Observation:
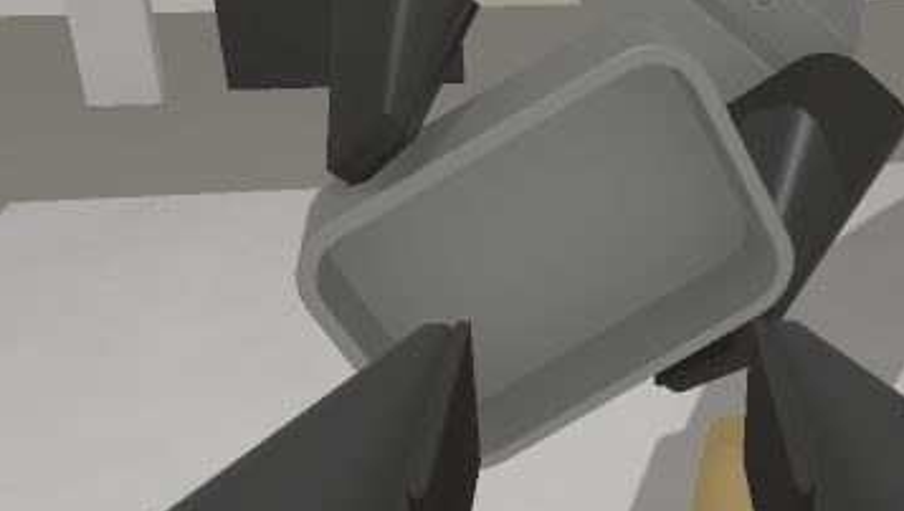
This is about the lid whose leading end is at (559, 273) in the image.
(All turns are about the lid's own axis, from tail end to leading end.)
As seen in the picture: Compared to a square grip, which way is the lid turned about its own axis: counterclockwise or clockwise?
clockwise
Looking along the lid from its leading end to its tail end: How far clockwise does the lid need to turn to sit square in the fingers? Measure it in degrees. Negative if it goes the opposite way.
-22
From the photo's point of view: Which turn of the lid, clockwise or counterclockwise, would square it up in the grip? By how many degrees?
22° counterclockwise
